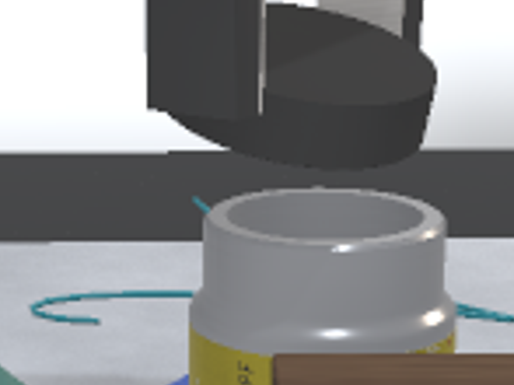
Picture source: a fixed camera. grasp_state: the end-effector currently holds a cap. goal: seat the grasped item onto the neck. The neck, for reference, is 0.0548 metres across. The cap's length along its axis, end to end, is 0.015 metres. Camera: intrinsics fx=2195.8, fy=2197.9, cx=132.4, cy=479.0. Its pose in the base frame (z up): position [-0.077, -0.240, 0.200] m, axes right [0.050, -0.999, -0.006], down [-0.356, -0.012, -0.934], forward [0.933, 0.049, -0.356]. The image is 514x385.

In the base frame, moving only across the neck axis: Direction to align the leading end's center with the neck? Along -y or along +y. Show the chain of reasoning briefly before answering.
Move right ≈ 8.2 mm, along [-0.03, -1.00, 0.00]
Move to the far side ≈ 5.2 mm, along [1.00, -0.03, 0.00]
y: 8.2 × -1.0 + 5.2 × -0.03 = -8.4 mm
So: -y
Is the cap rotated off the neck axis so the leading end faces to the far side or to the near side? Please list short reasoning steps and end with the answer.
If it were straight, the cap would be seen about 79° from end-on
It's seen about 69° from end-on
Its top leans 79 - 69 = 10° to the near side, so its leading end points to the far side
So: Far side
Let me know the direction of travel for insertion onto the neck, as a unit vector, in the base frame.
[0.00, 0.00, -1.00]
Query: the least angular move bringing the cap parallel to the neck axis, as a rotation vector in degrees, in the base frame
[-9, 10, 0]
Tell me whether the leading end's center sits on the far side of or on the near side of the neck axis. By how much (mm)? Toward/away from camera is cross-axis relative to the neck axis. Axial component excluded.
Unclear from this view: somewhere between 13.0 mm to the near side and 1.0 mm to the far side. I'd look again from closer, or from another side.
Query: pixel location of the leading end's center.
[290, 112]
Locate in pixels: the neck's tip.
[324, 215]
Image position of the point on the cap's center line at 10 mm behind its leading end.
[298, 70]
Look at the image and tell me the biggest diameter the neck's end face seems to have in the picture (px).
232
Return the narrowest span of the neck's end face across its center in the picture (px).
56
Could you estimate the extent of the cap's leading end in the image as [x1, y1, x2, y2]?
[156, 61, 422, 170]
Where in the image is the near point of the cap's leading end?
[283, 164]
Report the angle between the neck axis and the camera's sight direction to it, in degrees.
76
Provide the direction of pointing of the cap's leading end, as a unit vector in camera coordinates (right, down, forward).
[-0.15, 0.84, 0.51]
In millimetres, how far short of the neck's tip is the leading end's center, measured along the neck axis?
24.2 mm
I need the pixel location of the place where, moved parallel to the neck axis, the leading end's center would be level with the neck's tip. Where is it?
[287, 220]
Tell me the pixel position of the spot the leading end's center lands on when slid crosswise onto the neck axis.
[327, 108]
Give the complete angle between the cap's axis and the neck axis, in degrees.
14
